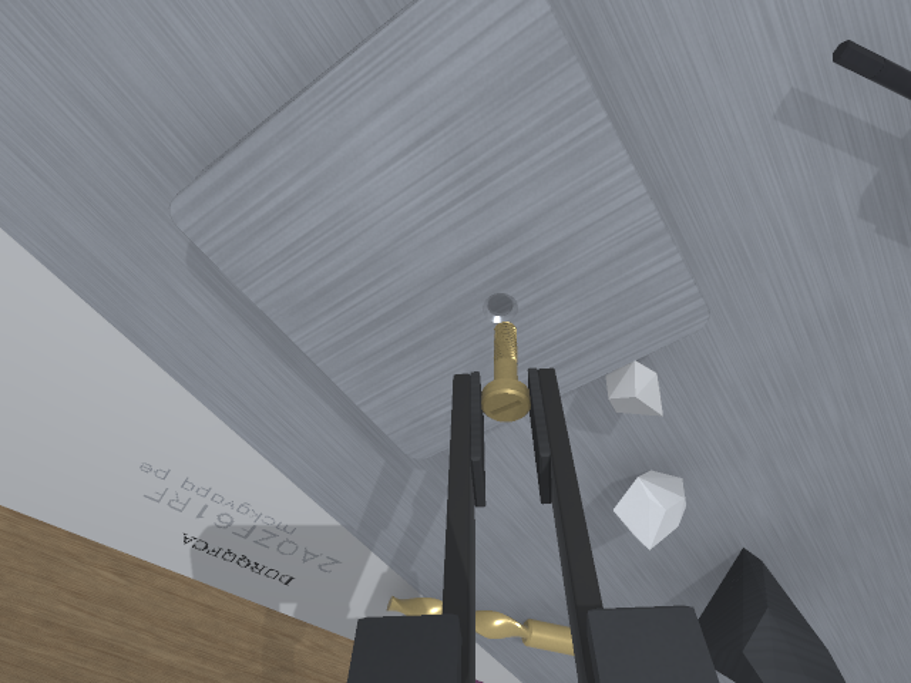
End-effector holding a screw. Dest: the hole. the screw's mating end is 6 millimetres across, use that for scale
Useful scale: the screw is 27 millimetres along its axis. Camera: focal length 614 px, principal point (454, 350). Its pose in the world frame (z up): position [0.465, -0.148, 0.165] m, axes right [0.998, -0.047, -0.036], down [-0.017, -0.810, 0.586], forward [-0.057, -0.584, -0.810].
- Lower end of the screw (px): (505, 329)
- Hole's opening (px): (500, 308)
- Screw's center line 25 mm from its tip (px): (505, 401)
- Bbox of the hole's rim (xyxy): [487, 297, 513, 319]
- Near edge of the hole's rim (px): (499, 297)
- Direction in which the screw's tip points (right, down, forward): [0.06, -0.69, 0.72]
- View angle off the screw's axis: 42°
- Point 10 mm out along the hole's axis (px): (501, 328)
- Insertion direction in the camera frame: [0.04, -0.59, 0.81]
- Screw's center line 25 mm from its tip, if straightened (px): (508, 390)
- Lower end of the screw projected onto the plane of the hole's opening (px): (504, 305)
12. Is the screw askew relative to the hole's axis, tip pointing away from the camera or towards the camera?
Towards
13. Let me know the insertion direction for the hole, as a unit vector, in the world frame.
[0.00, 0.00, -1.00]
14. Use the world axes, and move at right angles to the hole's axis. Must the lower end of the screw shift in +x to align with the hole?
No
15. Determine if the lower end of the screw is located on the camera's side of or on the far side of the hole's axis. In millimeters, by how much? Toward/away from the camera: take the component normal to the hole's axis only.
Camera's side, 1 mm
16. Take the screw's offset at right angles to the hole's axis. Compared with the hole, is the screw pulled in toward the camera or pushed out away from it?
Pulled in
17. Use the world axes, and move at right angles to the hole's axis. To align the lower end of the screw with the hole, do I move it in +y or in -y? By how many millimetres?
-y, 1 mm
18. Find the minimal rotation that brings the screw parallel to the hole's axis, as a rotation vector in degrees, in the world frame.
[-8, 2, 0]
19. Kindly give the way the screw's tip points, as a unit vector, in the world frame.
[0.03, 0.13, -0.99]
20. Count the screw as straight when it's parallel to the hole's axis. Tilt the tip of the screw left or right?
Left
